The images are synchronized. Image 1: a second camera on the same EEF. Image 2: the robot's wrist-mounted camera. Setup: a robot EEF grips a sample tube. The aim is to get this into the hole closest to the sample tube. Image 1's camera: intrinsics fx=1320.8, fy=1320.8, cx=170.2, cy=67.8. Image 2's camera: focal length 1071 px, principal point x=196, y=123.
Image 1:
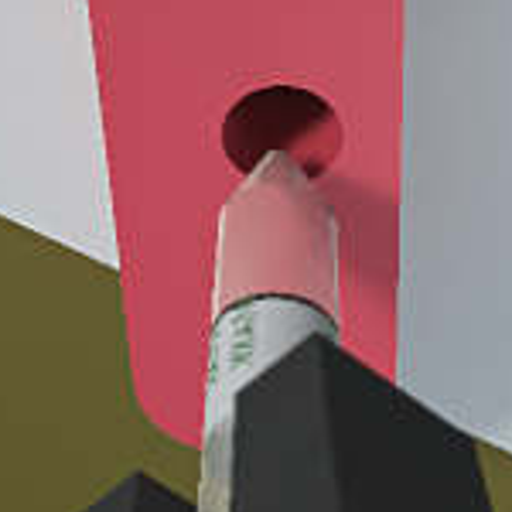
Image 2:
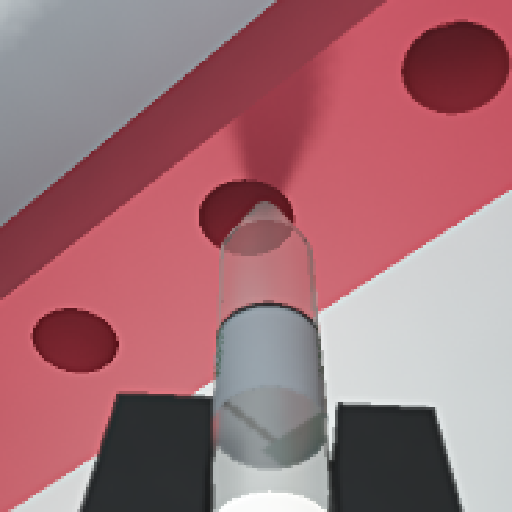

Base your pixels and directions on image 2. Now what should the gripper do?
Swing the sample tube's back end 2.0° left, pivoting on its tip. Shift the sample tube 2.4 mm left and 1.8 mm away from the camera. Then slide it straight in.
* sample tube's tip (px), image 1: x=278, y=160
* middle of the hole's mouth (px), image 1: x=281, y=136
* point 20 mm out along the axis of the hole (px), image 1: x=280, y=258
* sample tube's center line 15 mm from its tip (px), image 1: x=276, y=255
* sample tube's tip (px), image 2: x=264, y=210
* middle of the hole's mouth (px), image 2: x=246, y=218
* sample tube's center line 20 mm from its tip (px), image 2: x=267, y=306
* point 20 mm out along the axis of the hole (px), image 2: x=240, y=319
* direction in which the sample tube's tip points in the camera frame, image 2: [0.04, -0.50, 0.86]
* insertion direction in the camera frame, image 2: [0.08, -0.53, 0.85]
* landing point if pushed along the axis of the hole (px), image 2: x=265, y=209
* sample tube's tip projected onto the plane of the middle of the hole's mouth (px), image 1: x=278, y=159

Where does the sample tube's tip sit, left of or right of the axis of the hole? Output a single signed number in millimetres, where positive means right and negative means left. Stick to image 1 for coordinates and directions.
-0.3
